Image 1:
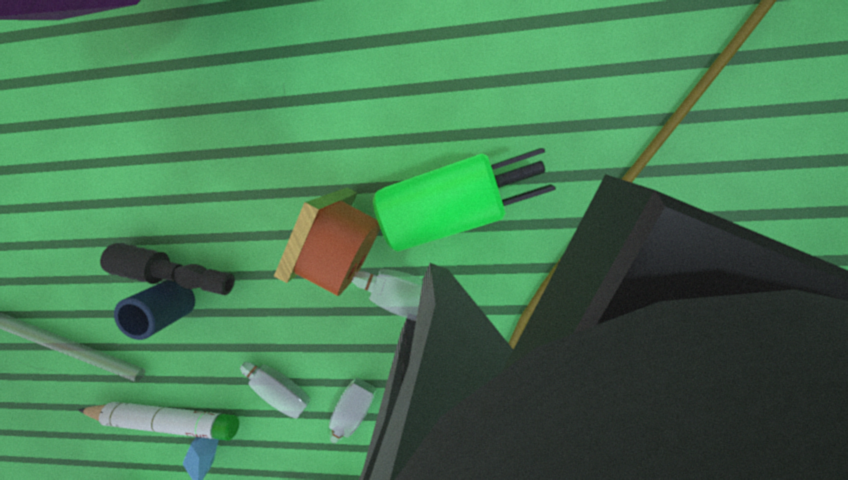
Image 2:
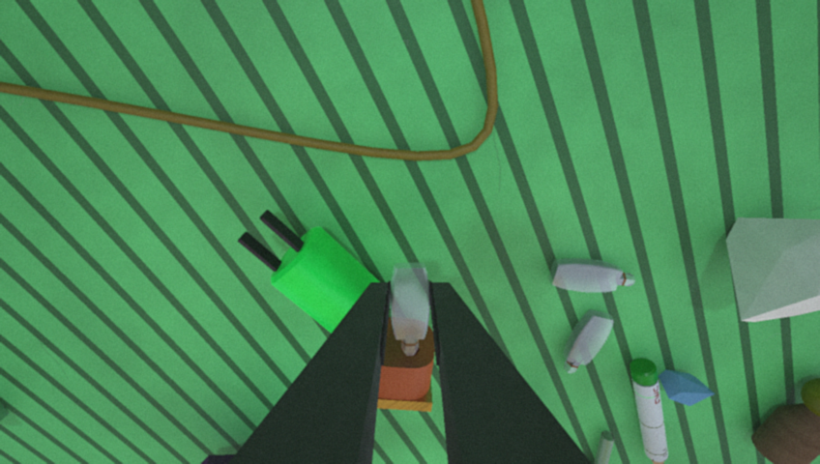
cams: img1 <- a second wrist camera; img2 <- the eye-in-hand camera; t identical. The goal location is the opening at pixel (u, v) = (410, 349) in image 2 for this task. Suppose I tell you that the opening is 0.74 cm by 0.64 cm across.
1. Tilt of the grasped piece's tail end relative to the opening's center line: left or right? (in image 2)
Left

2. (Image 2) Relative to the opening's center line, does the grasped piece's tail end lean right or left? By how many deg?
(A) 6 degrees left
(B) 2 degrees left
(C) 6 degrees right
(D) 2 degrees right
A

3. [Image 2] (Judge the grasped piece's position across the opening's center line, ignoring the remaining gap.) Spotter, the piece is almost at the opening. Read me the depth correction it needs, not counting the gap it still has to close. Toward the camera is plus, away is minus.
-4.2 mm

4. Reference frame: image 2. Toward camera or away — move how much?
4.2 mm away from the camera.

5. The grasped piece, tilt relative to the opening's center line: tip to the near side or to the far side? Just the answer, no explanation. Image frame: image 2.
Near side

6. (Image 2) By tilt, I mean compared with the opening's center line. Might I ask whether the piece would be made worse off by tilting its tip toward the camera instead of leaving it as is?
Yes
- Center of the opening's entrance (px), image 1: [352, 271]
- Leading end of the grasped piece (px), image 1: [353, 276]
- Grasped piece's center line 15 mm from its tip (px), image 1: [395, 291]
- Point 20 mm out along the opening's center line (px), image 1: [403, 298]
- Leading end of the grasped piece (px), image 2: [409, 353]
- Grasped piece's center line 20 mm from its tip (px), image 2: [409, 305]
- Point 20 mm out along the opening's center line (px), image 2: [415, 307]
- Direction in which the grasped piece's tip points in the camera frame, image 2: [0.00, 0.96, 0.30]
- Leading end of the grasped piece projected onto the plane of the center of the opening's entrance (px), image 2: [409, 357]
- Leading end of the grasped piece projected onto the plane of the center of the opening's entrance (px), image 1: [348, 274]

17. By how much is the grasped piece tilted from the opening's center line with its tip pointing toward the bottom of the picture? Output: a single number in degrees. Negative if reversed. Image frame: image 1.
8

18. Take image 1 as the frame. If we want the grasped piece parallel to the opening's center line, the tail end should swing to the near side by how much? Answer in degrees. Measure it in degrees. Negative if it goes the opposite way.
6

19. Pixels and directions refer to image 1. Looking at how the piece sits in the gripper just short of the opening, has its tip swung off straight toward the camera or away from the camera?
Its tip has swung 6° toward the camera.
